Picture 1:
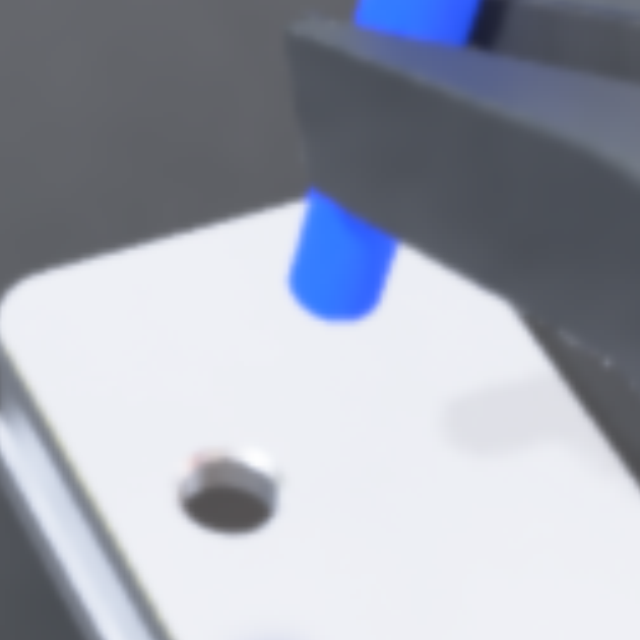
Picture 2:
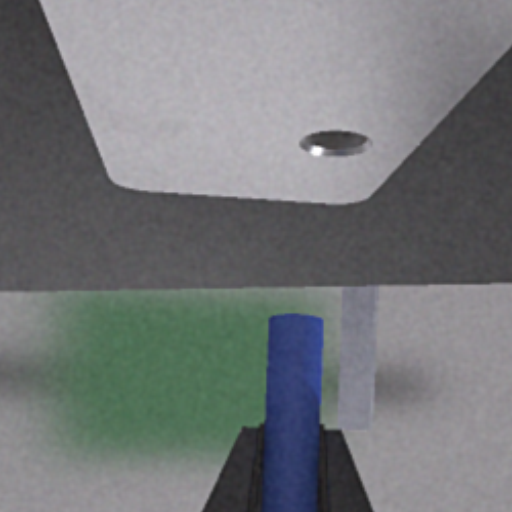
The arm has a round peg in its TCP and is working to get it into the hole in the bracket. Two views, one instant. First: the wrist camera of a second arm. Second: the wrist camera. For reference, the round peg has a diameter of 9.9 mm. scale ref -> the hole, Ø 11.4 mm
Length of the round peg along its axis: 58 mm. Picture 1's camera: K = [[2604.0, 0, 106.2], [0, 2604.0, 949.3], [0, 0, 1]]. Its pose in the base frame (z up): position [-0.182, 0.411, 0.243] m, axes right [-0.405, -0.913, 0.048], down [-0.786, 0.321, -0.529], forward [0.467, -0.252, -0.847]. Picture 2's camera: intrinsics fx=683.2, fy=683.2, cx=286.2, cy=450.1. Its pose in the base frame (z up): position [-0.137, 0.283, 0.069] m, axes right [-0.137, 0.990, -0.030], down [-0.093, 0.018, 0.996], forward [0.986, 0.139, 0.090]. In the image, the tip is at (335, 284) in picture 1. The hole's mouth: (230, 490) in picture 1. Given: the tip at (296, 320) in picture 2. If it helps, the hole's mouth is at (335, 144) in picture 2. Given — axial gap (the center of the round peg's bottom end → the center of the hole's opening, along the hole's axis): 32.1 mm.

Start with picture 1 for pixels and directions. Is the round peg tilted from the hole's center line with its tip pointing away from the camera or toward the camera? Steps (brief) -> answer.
Tip at (335, 284)
30 mm back along its center line: (400, 65)
If it were straight, that would be at (375, 41)
The difference has a component of 19.1 px toward the camera
At about 7.2 px/mm, that's 19.1 / 7.2 = 2.7 mm
Its rear end leans asin(2.7 / 30) = 5° that way, so its tip points away from the camera
Final answer: Away
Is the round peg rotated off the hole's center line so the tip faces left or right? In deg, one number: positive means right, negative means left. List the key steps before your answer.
Tip at (335, 284)
30 mm back along its center line: (400, 65)
If it were straight, that would be at (375, 41)
The difference has a component of 27.7 px right
At about 10.95 px/mm, that's 27.7 / 10.95 = 2.5 mm
Its rear end leans asin(2.5 / 30) = 5° that way, so its tip points left
Final answer: -5
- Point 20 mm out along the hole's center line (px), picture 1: (246, 361)
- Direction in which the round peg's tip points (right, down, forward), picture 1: [-0.12, 0.44, 0.89]
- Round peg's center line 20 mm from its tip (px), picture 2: (292, 432)
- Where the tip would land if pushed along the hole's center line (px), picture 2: (302, 133)
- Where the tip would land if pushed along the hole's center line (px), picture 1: (300, 498)
